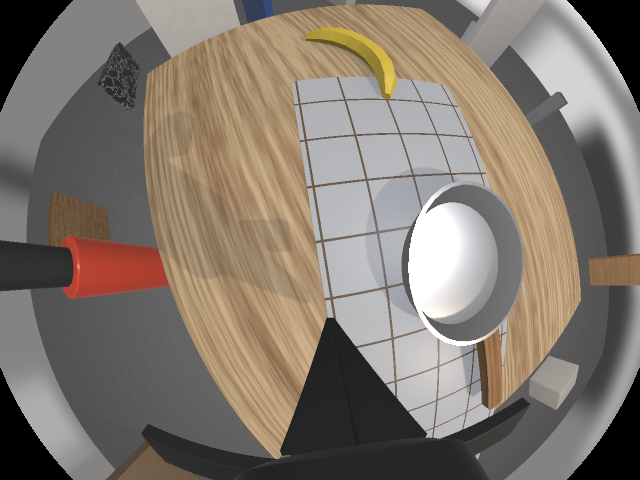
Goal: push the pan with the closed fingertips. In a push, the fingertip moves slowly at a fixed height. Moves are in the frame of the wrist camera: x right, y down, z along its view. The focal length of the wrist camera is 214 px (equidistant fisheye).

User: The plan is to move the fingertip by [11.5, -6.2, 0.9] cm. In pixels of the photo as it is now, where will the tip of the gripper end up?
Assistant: [462, 237]

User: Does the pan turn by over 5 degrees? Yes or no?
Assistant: Yes
